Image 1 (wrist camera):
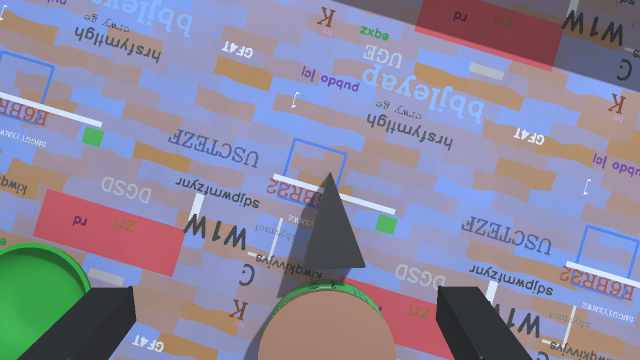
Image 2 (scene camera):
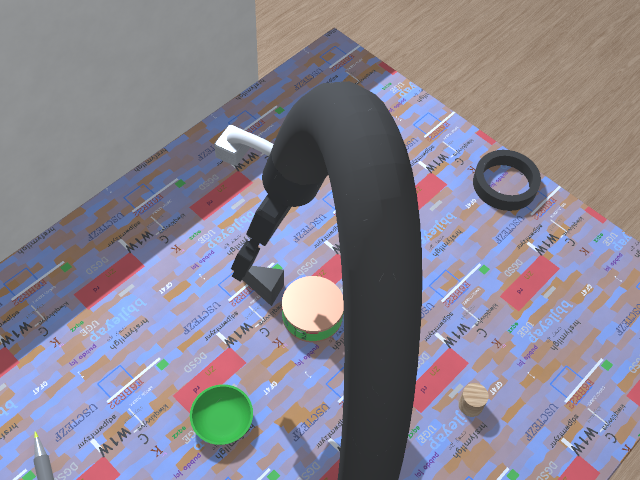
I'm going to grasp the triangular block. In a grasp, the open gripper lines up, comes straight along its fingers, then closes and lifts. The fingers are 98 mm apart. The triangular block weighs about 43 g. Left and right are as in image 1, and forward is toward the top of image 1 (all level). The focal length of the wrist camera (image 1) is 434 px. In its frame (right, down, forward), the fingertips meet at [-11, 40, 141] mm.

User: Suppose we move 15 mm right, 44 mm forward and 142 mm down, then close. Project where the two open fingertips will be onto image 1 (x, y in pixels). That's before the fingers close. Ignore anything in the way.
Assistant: [249, 178] and [399, 178]

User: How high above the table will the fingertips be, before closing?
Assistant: 18 mm

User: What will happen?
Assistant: It's held firmly, and lifts cleanly.
